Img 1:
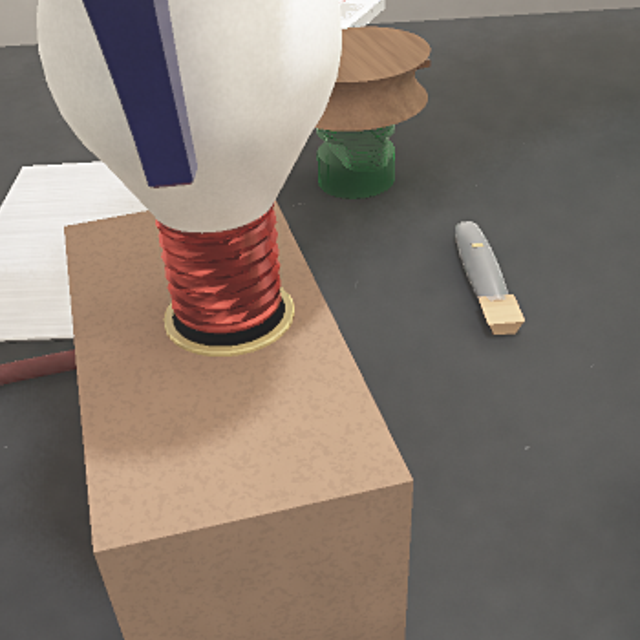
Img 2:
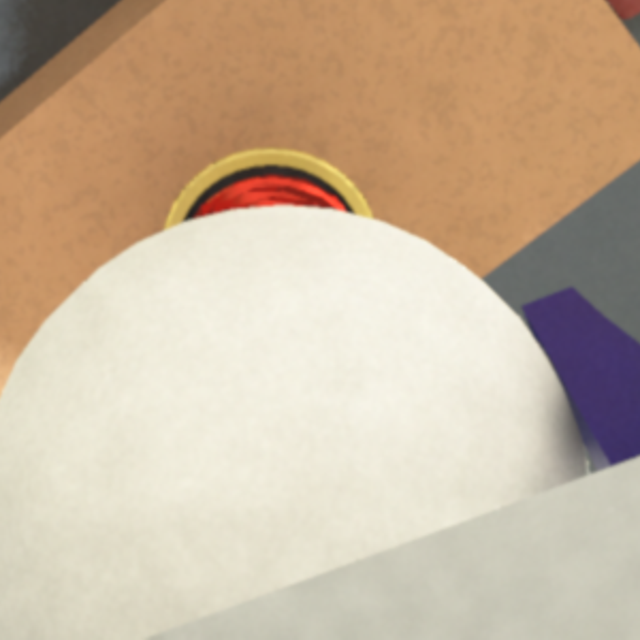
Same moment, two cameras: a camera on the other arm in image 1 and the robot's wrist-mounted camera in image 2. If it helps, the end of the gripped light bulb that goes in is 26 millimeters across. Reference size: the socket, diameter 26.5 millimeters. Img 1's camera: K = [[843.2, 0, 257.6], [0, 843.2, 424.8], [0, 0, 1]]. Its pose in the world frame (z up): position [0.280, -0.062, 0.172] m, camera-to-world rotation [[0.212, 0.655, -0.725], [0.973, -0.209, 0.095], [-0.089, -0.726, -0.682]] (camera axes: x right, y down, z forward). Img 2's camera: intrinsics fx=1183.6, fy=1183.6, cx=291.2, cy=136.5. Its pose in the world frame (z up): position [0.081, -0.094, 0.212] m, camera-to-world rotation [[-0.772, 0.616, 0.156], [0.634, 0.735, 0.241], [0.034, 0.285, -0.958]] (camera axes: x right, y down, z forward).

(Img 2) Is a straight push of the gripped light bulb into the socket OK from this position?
Yes. It's lined up and straight, so slide it straight in.
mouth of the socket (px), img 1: (228, 311)
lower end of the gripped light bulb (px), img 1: (227, 302)
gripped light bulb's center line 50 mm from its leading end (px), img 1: (197, 85)
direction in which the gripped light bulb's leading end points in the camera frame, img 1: [0.09, 0.73, 0.68]
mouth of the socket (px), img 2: (270, 254)
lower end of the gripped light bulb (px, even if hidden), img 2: (271, 260)
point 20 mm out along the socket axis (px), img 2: (273, 315)
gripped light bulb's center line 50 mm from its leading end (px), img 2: (280, 458)
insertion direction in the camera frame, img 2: [-0.03, -0.29, 0.96]
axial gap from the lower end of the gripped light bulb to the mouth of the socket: 2.5 mm
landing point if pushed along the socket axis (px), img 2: (271, 253)
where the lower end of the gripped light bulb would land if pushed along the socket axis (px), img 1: (228, 311)
